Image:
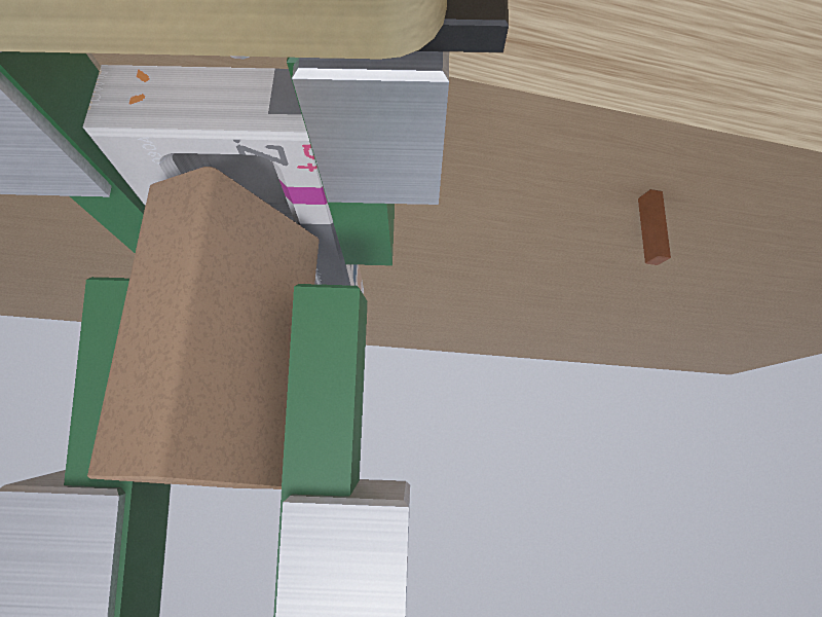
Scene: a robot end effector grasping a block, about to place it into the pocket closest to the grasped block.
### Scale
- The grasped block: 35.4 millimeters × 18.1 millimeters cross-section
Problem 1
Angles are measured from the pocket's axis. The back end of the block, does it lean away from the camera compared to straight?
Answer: Yes
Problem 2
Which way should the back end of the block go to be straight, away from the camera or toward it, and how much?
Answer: Toward the camera, 3 degrees.
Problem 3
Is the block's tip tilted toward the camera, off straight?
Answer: Yes.
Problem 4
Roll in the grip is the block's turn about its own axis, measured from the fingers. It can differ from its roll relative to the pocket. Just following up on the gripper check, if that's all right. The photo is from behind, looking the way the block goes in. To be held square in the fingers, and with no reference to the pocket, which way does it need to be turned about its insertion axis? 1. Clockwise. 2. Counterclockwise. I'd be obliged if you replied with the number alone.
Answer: 1
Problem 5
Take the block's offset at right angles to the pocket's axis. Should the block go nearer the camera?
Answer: No
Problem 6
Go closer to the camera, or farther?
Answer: Farther.
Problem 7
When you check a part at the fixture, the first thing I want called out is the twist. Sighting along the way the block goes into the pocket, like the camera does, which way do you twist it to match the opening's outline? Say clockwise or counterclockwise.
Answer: clockwise
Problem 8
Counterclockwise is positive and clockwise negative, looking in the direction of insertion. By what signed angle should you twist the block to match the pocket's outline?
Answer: -28°
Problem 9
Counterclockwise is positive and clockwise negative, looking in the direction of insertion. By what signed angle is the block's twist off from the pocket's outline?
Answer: +28°
